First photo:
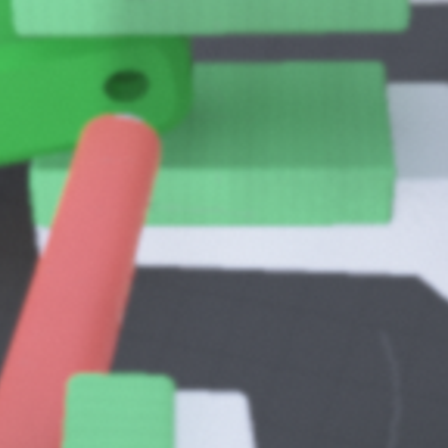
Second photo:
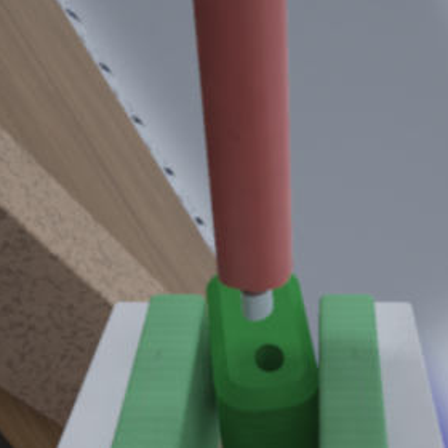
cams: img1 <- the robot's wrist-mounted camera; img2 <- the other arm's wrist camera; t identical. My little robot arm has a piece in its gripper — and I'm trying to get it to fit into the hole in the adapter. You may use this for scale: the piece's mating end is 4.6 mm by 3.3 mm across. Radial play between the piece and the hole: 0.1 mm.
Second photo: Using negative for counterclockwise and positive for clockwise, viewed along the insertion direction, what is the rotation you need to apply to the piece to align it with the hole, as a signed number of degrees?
-19°
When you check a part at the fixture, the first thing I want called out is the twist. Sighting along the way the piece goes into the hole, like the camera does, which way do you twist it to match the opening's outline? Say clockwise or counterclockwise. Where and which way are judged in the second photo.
counterclockwise
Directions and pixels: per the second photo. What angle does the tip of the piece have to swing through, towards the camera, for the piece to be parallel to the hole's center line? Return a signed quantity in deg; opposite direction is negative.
-7
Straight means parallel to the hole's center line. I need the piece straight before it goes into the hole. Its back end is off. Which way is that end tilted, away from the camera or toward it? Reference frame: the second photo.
Away from the camera.
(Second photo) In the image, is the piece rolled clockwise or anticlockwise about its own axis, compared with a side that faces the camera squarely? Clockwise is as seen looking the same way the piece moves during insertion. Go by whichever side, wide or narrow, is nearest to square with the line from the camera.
Clockwise
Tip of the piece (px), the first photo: (126, 130)
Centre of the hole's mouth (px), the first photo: (126, 86)
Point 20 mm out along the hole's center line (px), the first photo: (124, 185)
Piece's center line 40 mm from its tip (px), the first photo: (55, 375)
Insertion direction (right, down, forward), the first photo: [0.00, -0.68, 0.74]
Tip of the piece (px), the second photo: (257, 309)
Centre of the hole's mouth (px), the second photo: (269, 357)
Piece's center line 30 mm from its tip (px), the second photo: (241, 15)
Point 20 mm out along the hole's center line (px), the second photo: (262, 210)
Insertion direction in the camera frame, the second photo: [-0.01, 0.70, 0.72]
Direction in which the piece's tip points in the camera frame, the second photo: [0.00, 0.78, 0.62]
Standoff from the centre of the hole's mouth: 7.3 mm
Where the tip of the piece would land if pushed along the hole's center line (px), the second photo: (260, 357)
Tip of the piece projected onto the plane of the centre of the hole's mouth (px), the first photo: (127, 96)
